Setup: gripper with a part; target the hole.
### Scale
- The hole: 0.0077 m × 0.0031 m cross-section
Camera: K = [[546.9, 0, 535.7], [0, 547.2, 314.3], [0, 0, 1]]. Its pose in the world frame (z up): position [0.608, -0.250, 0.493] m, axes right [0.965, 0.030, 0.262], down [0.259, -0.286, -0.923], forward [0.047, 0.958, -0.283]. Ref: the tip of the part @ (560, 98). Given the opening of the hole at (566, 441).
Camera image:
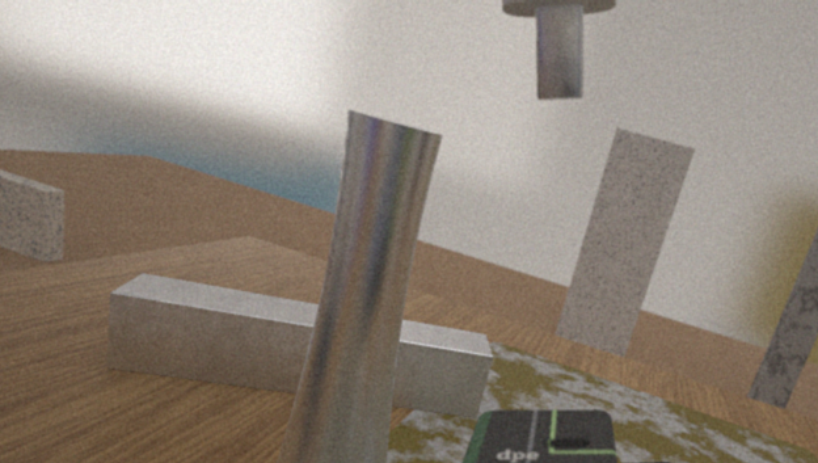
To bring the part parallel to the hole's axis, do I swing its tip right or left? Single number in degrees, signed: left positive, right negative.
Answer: -1
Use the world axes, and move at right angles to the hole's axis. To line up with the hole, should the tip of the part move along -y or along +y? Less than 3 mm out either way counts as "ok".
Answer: -y
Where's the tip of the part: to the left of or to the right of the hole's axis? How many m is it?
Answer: 0.000 m
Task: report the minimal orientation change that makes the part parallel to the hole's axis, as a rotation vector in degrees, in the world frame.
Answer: [1, -1, 0]
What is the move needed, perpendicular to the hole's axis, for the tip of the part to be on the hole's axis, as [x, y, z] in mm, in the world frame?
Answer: [-0.5, -4.0, -0.2]
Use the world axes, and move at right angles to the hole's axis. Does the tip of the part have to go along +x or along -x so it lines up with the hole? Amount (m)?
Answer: 0.001 m -x
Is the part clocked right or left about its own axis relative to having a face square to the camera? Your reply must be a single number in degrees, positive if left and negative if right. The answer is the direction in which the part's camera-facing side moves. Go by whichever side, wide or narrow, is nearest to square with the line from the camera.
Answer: 4
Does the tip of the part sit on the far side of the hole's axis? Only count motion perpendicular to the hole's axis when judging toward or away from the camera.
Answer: Yes
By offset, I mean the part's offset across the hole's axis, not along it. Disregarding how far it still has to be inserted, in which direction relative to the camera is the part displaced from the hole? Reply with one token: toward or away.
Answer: away
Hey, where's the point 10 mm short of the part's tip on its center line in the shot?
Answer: (559, 23)
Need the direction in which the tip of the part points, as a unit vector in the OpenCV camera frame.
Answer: [0.03, 0.96, 0.26]
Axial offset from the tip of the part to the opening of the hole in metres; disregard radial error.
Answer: 0.054 m
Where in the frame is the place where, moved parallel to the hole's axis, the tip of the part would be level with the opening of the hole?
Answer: (569, 430)
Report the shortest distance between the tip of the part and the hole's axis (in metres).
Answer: 0.004
